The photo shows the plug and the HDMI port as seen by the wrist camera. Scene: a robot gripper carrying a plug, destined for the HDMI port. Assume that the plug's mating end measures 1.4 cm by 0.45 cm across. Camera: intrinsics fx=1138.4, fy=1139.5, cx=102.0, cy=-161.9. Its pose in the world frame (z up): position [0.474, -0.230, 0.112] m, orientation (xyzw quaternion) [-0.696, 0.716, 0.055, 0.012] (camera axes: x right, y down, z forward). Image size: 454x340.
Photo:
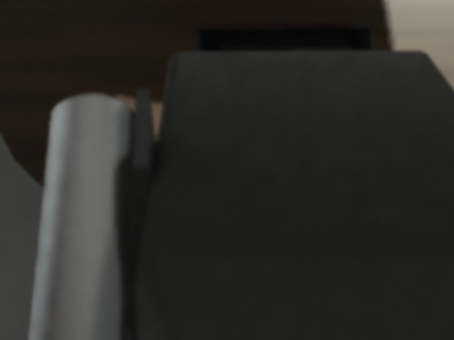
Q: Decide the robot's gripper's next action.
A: It's lined up and straight, so guide it straight in.
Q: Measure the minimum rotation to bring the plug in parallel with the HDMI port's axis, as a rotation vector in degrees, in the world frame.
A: [0, 0, 0]
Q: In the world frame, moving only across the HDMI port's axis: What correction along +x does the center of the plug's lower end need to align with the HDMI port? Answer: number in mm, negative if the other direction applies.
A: 0.1
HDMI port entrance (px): (285, 56)
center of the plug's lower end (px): (290, 78)
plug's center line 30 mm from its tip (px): (328, 232)
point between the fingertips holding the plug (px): (320, 169)
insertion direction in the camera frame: [0.09, -0.06, 0.99]
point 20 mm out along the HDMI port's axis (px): (304, 131)
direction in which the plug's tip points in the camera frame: [0.10, -0.06, 0.99]
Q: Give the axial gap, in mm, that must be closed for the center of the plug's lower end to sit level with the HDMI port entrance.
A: Hard to tell when looking along the axis: probably 5 to 16 mm. A side view would help.
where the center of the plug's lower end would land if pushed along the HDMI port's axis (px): (284, 57)
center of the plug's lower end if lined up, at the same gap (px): (290, 77)
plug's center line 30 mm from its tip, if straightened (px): (330, 232)
